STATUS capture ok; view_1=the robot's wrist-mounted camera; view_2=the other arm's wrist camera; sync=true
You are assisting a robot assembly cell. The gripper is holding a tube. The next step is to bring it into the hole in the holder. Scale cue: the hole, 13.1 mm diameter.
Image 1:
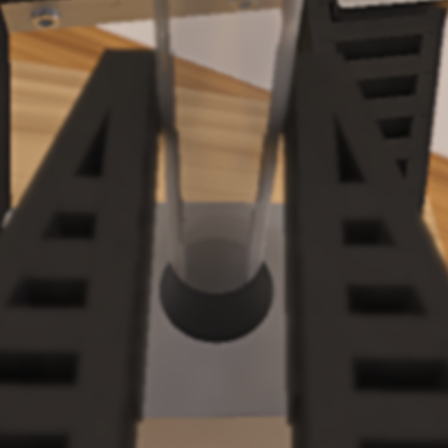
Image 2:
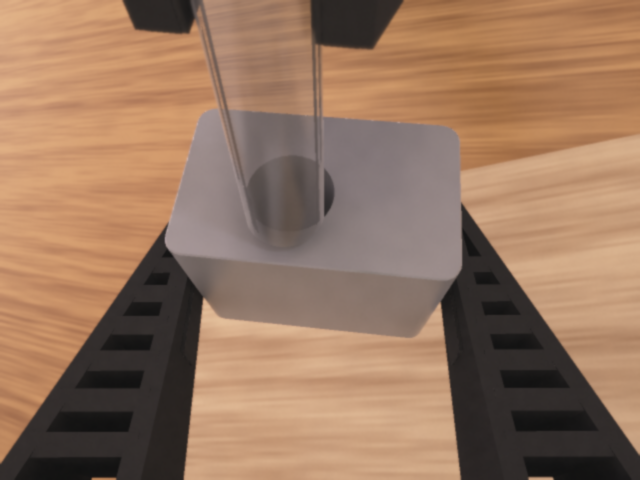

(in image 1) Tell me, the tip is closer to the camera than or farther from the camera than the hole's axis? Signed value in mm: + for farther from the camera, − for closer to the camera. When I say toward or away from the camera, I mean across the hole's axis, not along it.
4.5
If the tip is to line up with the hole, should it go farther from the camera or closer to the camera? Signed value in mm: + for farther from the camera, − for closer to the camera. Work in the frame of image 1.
-4.5
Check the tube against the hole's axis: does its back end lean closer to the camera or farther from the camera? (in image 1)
Closer
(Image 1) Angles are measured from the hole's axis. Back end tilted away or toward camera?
toward
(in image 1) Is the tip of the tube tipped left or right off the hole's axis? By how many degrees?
0 deg
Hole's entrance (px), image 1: (216, 289)
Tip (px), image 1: (216, 247)
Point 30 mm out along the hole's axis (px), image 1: (219, 143)
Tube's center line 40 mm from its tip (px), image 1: (224, 66)
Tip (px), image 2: (285, 213)
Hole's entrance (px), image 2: (290, 192)
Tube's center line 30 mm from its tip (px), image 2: (259, 15)
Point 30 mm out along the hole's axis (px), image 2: (265, 18)
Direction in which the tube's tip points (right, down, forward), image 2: [0.01, 0.53, 0.85]
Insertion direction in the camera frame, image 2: [0.02, 0.44, 0.90]
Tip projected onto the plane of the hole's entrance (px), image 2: (286, 218)
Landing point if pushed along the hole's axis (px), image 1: (216, 254)
